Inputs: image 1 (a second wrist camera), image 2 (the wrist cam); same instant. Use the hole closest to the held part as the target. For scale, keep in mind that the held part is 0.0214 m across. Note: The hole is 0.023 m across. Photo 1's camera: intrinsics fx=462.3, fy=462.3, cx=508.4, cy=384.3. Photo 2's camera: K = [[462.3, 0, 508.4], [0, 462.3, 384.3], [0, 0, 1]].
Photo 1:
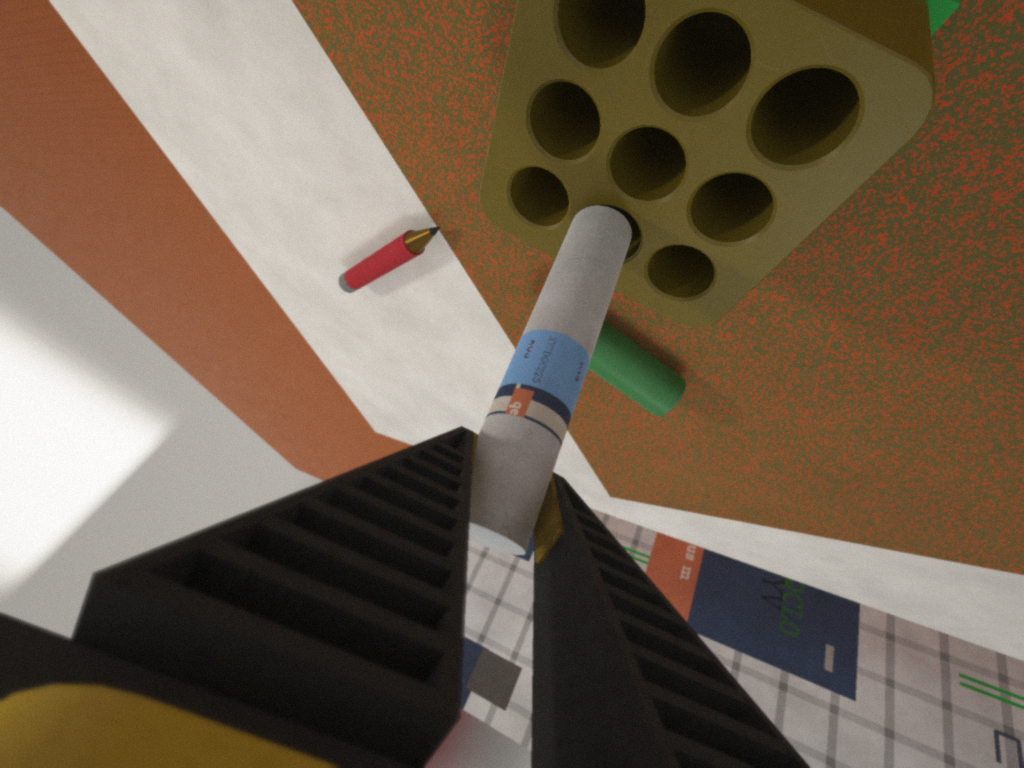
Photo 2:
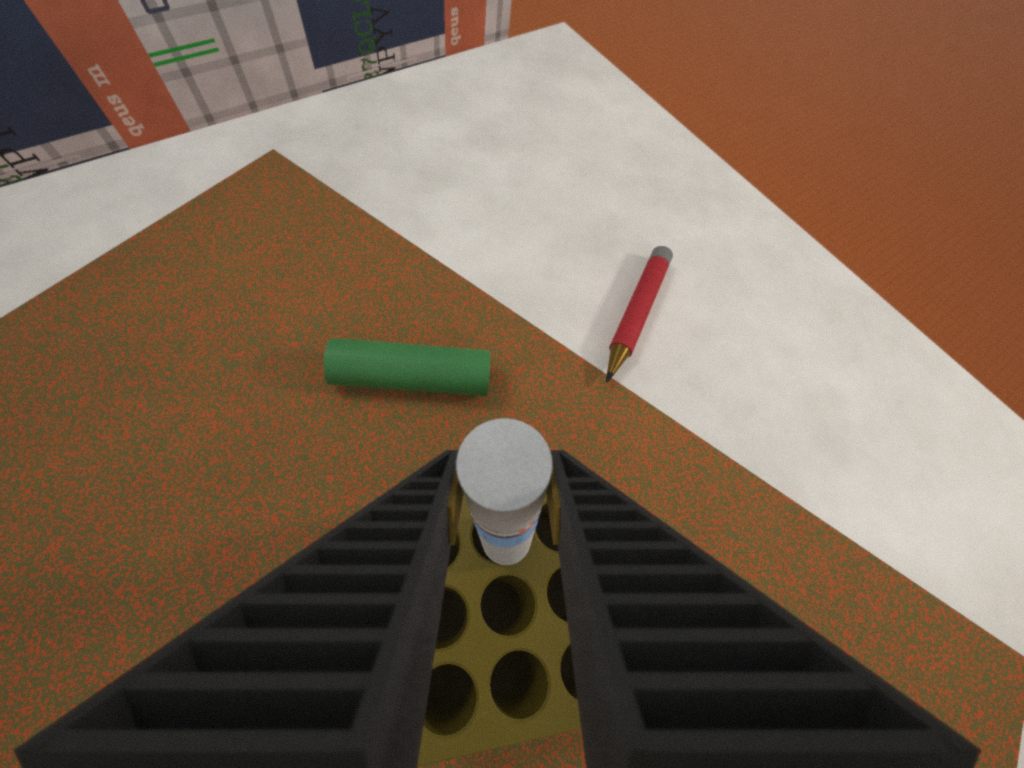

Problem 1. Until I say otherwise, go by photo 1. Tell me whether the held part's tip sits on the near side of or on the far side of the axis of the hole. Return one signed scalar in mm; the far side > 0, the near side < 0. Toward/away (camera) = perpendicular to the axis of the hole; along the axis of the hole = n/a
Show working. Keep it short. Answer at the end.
Leading end at (601, 230), hole at (608, 236)
Gap along the axis ≈ 2.3 mm
Pushed straight in, it lands at (603, 226)
Its miss has a component of 7.0 px to the near side
Scale that way ≈ 2.37 px/mm
Offset = 7.0 / 2.37 = 3.0 mm
=> -3.0

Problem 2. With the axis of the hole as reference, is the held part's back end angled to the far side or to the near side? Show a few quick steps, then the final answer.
Leading end at (601, 230)
50 mm back along its center line: (559, 339)
If it were straight, that would be at (546, 328)
The difference has a component of 3.9 px to the far side
At about 2.11 px/mm, that's 3.9 / 2.11 = 1.8 mm
Its back end leans asin(1.8 / 50) = 2° that way, so its leading end points to the near side
=> Far side

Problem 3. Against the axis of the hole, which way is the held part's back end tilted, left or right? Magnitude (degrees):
6° right
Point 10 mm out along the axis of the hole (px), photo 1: (598, 253)
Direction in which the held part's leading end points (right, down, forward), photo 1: [0.35, -0.81, 0.47]
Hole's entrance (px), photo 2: (498, 534)
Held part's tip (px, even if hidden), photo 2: (506, 539)
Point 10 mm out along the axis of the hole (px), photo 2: (500, 530)
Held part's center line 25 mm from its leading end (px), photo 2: (506, 529)
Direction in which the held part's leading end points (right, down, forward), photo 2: [0.00, 0.45, 0.89]
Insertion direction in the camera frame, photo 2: [-0.10, 0.43, 0.90]
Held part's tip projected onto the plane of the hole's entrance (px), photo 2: (506, 540)
